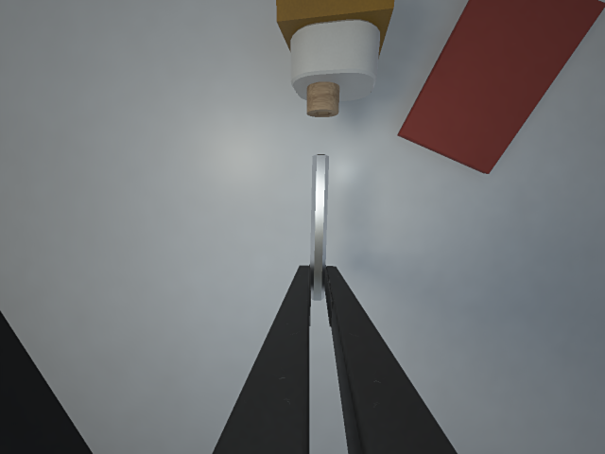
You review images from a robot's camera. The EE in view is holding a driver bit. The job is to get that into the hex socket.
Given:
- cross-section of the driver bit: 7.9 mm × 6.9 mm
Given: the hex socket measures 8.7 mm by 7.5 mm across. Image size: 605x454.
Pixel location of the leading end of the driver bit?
(320, 155)
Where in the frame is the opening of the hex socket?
(322, 113)
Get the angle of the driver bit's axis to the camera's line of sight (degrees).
80
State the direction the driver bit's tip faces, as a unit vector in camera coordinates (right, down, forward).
[0.02, -0.99, -0.14]
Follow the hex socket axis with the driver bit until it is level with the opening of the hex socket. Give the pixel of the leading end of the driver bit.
(322, 112)
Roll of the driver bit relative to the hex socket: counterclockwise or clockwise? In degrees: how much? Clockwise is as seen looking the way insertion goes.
Unclear from this view: probably between 22° clockwise and 6° counterclockwise. I'd look again from closer, or from another side.
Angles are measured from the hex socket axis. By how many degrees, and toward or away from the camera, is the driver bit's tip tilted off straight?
6 degrees, away from the camera.
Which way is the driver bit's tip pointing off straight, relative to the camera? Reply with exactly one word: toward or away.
away
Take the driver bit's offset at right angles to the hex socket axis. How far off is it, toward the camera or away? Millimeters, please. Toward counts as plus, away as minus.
+2.8 mm
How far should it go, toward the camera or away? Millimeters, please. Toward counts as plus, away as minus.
-2.8 mm
